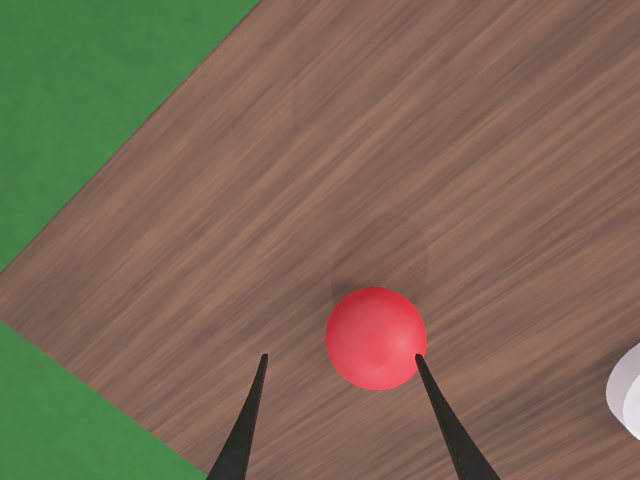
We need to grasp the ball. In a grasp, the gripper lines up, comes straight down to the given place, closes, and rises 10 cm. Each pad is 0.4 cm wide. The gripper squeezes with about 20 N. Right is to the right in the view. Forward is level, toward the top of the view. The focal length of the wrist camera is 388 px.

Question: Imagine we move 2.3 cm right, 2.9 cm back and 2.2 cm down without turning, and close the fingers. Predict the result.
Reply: The fingers miss it, and close on air.

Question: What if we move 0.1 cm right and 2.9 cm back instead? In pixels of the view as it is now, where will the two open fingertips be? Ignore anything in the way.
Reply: (274, 410) and (413, 410)

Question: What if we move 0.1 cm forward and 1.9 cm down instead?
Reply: (272, 329) and (406, 329)

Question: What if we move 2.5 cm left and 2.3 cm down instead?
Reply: (223, 327) and (353, 327)

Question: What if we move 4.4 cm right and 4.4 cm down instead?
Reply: (358, 306) and (476, 306)

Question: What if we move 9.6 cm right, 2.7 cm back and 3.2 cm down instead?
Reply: (455, 360) and (574, 360)

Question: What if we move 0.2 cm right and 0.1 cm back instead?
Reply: (271, 359) and (418, 359)

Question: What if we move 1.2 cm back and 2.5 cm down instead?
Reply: (275, 346) and (401, 346)

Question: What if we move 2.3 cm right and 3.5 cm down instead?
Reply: (321, 314) and (443, 314)
